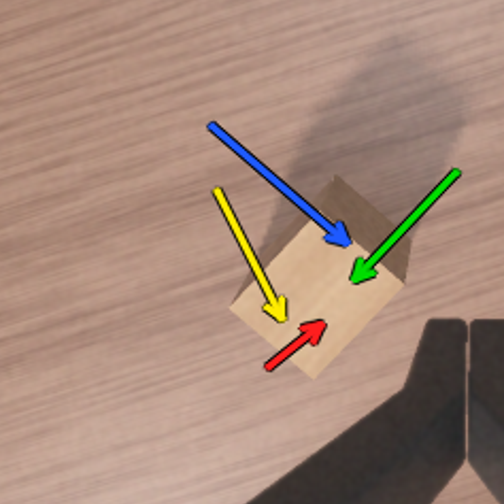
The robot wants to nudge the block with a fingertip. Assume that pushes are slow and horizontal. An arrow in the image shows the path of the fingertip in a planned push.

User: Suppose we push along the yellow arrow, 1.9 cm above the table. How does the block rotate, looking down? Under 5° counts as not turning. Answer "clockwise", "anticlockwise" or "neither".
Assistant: anticlockwise

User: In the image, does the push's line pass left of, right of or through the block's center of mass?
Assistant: Left of it

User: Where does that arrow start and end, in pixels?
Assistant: From [217, 190] to [281, 318]
